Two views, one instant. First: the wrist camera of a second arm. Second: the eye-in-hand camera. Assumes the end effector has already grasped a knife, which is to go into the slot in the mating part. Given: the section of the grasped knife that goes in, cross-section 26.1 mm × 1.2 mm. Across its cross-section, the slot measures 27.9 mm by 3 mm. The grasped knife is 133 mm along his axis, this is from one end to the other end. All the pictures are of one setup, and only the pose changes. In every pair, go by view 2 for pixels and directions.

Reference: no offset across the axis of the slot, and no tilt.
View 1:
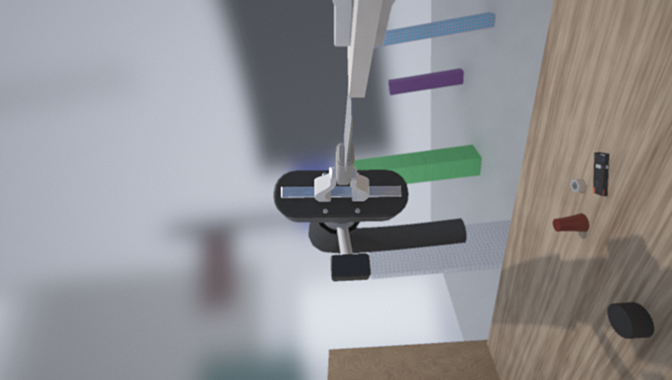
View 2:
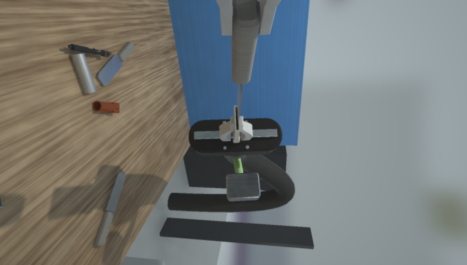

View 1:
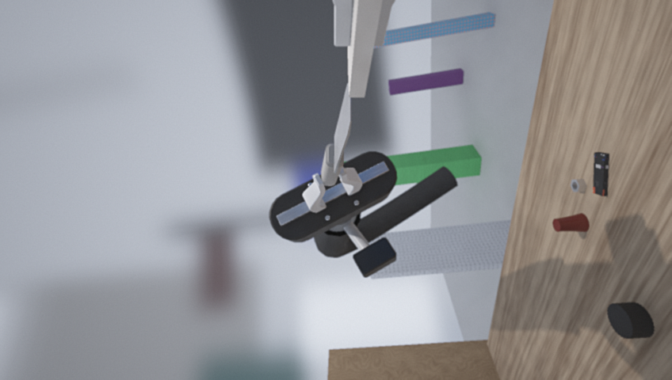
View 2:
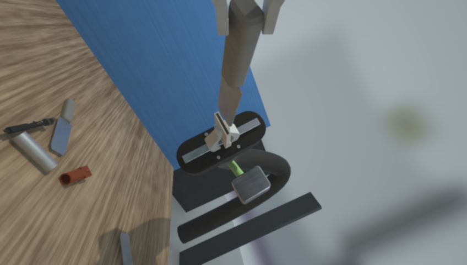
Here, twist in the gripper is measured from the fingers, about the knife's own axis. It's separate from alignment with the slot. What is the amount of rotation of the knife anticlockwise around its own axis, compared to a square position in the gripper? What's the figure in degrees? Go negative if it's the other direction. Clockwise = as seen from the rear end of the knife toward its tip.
+28
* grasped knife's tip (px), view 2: (224, 118)
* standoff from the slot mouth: 25.1 mm
